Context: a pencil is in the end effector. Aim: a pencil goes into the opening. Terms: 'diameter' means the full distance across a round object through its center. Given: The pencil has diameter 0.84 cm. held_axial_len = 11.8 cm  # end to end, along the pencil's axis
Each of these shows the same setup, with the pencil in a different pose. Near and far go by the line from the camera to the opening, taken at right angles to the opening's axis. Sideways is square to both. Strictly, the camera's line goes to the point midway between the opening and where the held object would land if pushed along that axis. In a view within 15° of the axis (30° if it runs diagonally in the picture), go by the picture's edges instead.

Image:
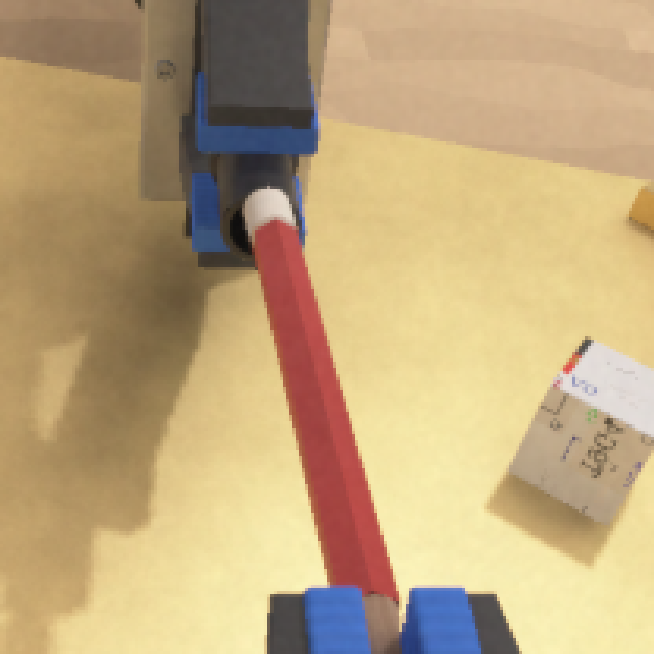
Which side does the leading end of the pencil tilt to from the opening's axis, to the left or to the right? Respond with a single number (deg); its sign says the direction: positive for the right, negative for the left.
-4
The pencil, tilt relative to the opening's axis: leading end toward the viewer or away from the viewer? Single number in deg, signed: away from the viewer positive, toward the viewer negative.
-1
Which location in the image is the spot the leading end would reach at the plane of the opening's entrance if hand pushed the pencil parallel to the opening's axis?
(265, 201)
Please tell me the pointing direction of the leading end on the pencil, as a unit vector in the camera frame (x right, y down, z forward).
[-0.07, -0.63, 0.77]

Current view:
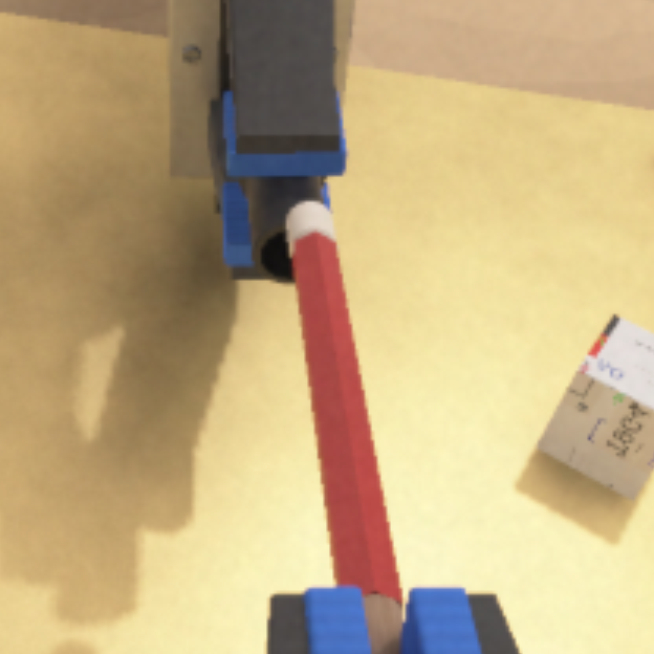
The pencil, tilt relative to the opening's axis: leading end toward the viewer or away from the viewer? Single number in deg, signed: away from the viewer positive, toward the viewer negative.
8
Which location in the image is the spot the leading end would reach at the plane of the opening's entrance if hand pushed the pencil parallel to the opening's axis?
(307, 211)
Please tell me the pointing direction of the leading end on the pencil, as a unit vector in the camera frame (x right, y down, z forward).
[0.00, -0.61, 0.79]

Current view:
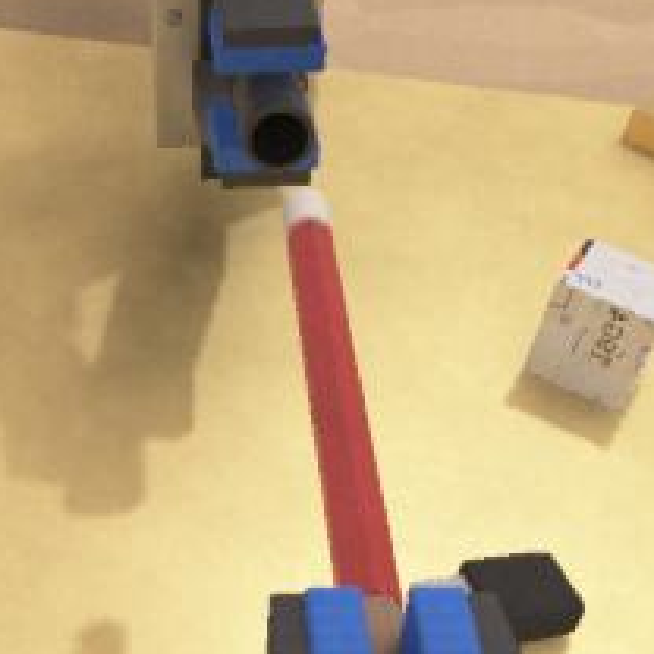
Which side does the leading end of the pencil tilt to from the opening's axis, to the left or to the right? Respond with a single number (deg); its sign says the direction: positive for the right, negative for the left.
2
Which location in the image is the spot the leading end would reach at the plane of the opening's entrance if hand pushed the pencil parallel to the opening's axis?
(286, 132)
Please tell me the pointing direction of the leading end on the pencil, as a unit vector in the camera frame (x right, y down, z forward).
[-0.01, -0.63, 0.78]

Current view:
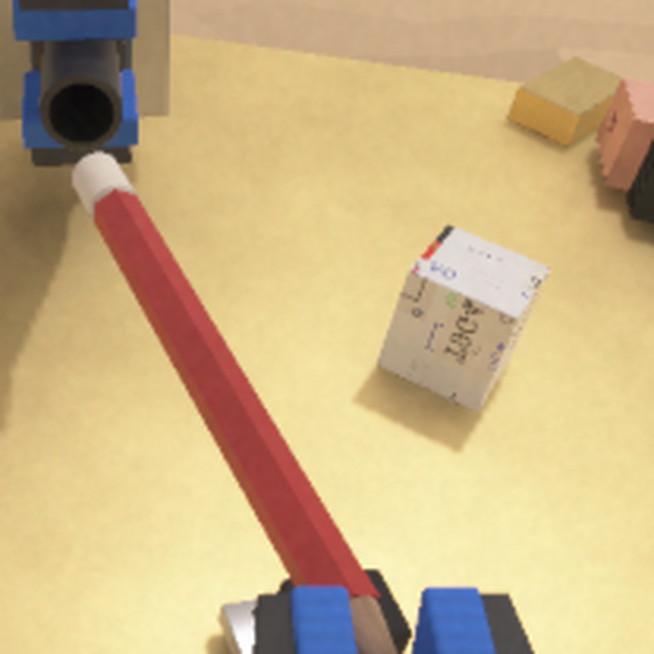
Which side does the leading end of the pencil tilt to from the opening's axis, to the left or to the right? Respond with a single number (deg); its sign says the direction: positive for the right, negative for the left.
-17
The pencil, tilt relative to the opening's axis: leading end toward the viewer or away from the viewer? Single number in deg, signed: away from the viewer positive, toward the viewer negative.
-5
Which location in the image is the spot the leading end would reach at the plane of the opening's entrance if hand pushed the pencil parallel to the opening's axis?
(91, 124)
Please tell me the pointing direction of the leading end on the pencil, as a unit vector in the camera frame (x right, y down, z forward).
[-0.36, -0.67, 0.65]

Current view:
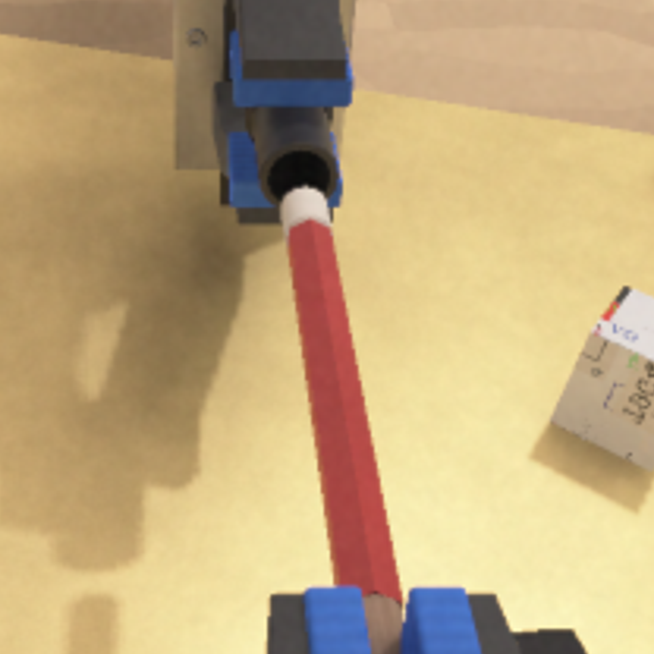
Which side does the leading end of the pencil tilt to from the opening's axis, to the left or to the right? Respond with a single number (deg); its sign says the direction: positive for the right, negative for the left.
0
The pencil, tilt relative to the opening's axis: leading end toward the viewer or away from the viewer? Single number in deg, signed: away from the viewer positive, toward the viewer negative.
0
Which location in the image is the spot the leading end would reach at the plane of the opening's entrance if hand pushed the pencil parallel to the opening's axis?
(299, 178)
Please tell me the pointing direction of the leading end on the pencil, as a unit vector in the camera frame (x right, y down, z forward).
[-0.01, -0.63, 0.78]

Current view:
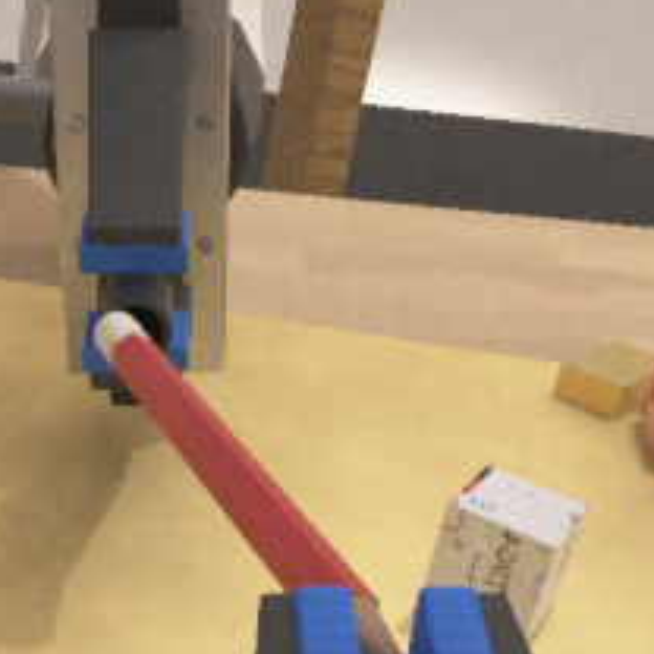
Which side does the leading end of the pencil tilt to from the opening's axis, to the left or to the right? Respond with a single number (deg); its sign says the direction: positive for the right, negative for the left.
-19
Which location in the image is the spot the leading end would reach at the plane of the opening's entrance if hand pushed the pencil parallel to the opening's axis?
(116, 307)
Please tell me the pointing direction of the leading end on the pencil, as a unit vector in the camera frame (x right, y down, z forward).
[-0.34, -0.41, 0.85]

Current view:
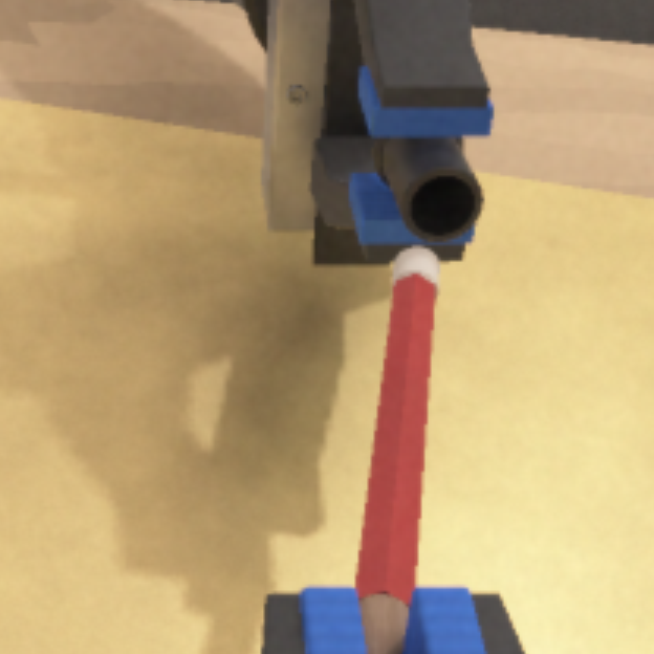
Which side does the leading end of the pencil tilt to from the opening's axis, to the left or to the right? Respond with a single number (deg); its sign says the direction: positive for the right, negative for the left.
10
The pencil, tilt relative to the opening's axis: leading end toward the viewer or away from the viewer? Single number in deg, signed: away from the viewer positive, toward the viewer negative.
6
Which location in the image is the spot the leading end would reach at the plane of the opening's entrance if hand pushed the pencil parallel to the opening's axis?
(414, 259)
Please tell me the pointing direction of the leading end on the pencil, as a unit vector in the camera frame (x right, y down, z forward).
[0.20, -0.53, 0.82]
